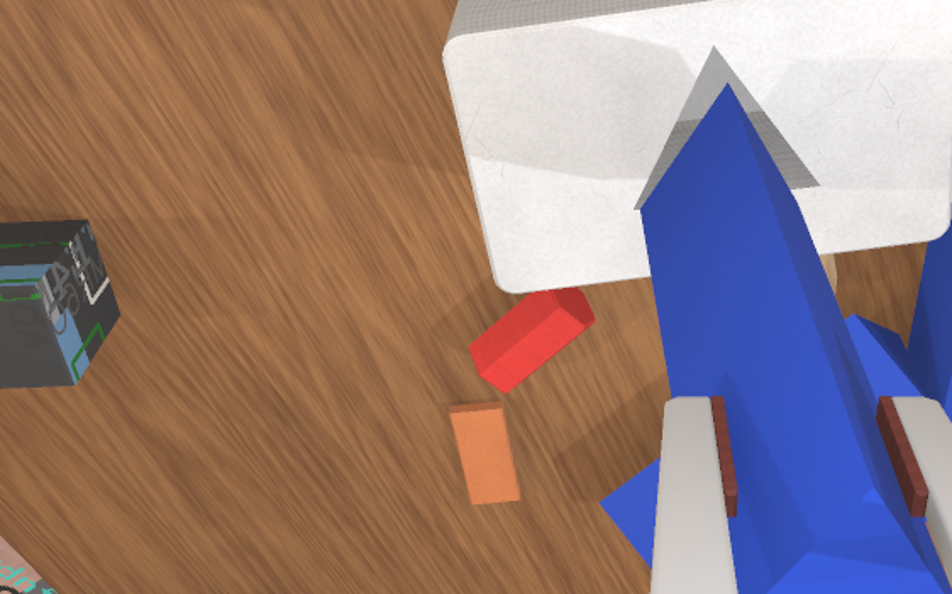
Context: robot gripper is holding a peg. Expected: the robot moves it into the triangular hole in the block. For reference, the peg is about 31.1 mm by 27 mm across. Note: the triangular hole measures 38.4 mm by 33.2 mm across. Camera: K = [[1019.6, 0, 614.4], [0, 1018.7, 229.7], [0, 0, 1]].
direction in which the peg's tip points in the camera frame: [-0.07, -0.57, 0.82]

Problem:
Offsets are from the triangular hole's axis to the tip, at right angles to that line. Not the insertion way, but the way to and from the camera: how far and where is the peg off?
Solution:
0.9 mm too close to the camera

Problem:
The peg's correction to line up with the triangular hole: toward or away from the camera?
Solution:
Away

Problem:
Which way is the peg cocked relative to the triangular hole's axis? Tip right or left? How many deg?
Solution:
1° left
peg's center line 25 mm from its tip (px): (745, 243)
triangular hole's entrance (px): (722, 150)
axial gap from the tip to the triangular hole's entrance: 8.2 mm
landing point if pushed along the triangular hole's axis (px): (716, 147)

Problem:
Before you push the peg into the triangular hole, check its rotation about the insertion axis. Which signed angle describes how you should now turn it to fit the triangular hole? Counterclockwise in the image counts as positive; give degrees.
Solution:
+7°

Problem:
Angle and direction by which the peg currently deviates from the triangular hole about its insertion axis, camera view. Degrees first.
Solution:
7° clockwise
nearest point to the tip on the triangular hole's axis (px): (727, 169)
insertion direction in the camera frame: [-0.03, -0.52, 0.85]

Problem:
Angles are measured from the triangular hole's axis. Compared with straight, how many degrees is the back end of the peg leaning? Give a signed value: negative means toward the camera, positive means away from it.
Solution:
+4°
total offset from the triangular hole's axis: 1.3 mm
